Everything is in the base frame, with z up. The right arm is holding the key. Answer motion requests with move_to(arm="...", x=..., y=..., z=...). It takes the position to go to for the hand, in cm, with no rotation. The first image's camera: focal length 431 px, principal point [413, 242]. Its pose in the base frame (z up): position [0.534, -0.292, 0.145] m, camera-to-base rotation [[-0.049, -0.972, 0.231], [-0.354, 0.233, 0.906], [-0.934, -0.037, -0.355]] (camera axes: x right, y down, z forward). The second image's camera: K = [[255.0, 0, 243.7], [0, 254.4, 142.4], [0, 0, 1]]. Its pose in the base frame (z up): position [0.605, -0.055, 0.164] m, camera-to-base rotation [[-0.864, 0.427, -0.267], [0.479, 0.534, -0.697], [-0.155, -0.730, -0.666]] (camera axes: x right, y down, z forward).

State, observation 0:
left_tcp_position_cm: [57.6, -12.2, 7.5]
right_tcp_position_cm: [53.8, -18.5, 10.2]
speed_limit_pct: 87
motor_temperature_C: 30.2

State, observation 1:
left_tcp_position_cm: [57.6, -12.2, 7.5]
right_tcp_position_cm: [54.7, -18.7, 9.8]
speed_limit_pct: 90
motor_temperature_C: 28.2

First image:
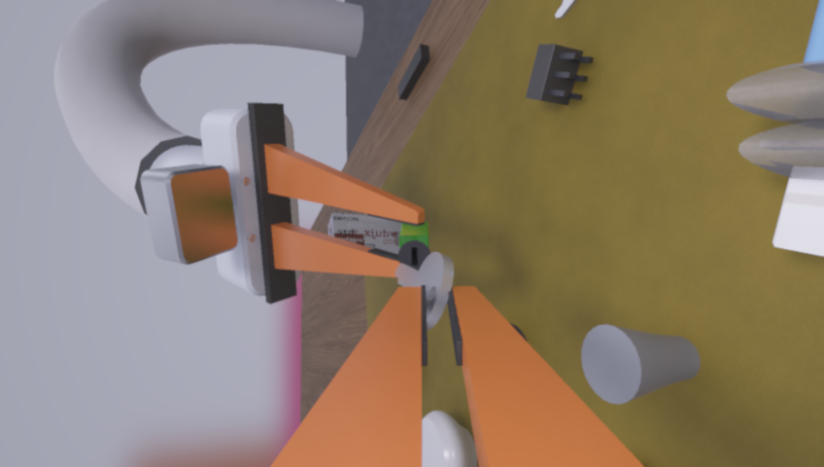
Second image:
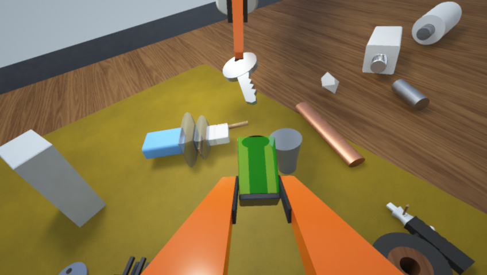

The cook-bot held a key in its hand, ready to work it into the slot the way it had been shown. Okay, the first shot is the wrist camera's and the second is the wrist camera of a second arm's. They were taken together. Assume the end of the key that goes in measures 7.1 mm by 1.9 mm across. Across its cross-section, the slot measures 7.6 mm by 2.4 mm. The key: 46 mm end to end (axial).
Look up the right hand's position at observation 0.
[53.8, -18.5, 10.2]

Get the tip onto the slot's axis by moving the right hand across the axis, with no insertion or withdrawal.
move_to(arm="right", x=54.7, y=-18.9, z=9.3)

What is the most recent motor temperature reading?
28.2 C
